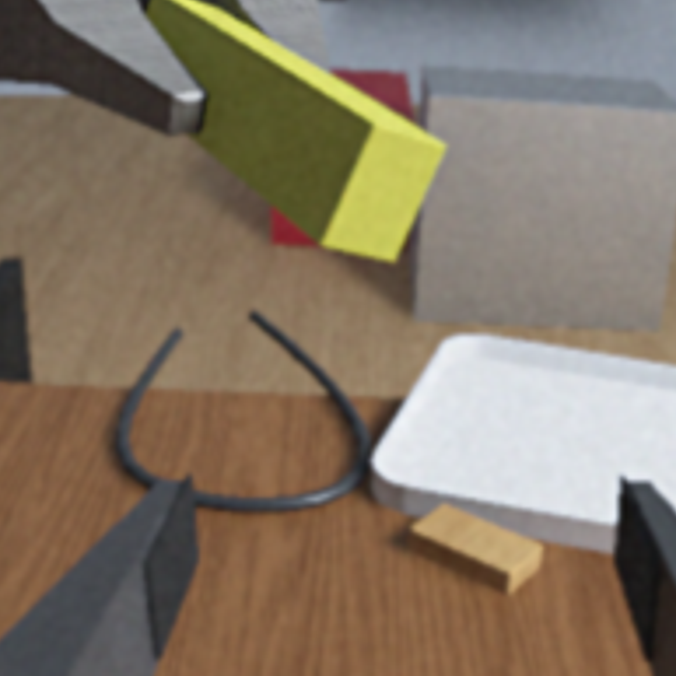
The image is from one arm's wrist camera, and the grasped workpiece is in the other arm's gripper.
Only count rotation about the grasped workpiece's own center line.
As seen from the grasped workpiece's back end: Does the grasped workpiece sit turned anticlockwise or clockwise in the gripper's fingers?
Anticlockwise
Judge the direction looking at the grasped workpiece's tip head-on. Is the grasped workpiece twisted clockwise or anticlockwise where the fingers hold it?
Clockwise
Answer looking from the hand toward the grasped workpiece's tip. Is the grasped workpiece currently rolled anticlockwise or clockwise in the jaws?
Anticlockwise
